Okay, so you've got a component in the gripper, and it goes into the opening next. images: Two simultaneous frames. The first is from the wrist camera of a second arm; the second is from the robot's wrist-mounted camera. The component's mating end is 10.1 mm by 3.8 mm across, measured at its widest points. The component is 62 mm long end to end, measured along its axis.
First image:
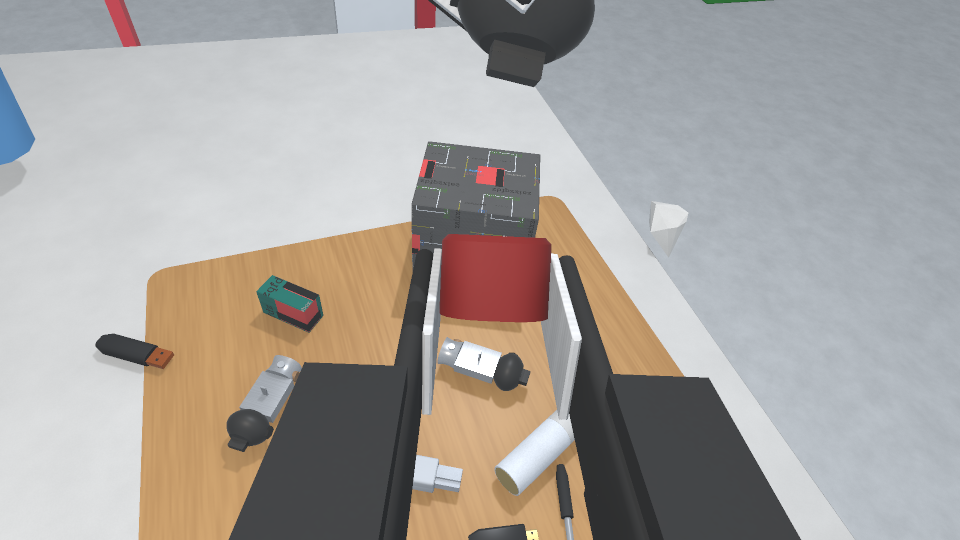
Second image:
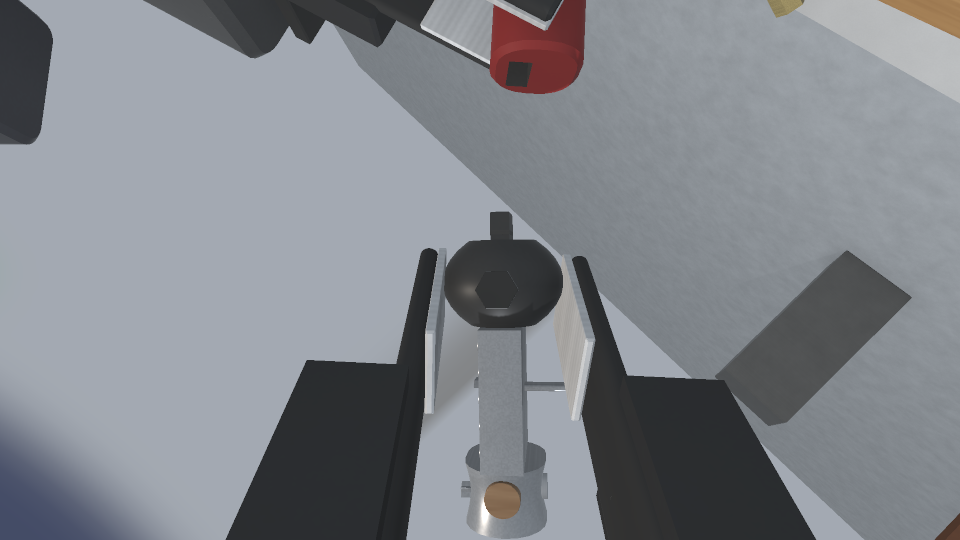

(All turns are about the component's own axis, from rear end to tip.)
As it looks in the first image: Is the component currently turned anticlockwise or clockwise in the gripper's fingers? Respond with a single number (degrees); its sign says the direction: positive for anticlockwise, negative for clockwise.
-8.2
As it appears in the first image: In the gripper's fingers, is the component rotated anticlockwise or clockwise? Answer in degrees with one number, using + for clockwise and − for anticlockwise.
8.2
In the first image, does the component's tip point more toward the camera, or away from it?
Toward
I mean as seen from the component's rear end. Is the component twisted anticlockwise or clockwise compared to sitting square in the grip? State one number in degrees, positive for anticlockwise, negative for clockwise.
8.2
